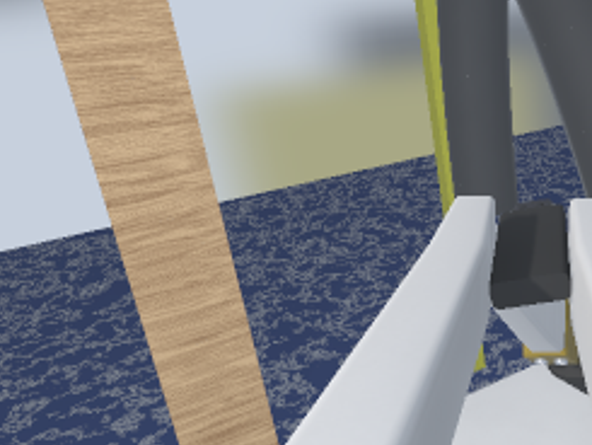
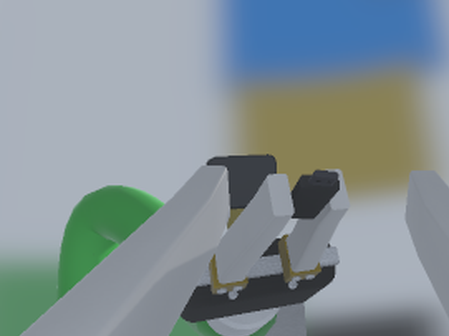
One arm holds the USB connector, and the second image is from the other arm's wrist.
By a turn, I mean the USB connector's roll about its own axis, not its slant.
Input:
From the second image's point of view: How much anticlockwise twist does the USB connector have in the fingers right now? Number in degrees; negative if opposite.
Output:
-11
